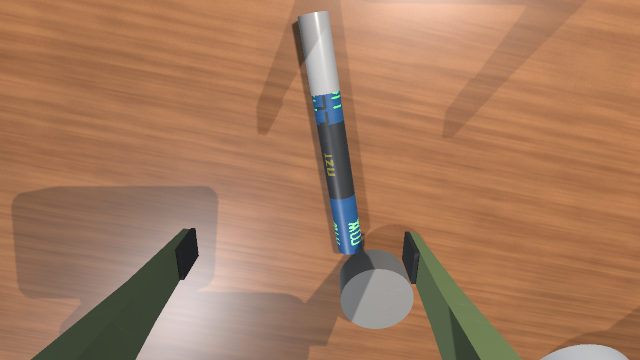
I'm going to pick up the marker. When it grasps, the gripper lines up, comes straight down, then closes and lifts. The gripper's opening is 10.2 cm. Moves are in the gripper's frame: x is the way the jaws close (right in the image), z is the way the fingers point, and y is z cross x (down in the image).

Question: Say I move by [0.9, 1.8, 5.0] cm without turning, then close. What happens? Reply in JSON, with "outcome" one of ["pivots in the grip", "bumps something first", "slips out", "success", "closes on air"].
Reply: {"outcome": "success"}

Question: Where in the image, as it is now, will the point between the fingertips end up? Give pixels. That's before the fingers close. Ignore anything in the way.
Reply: [318, 228]

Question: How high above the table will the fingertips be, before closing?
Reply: 0.5 cm

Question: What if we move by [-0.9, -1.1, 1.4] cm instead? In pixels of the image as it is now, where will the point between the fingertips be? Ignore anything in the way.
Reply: [285, 210]

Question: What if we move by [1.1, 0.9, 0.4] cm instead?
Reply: [322, 255]

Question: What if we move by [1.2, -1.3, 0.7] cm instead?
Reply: [324, 214]

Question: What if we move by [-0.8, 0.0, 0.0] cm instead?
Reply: [283, 243]

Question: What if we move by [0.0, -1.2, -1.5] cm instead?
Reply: [297, 238]

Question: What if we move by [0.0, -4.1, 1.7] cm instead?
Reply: [301, 154]

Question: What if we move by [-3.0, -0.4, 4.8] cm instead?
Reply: [255, 196]
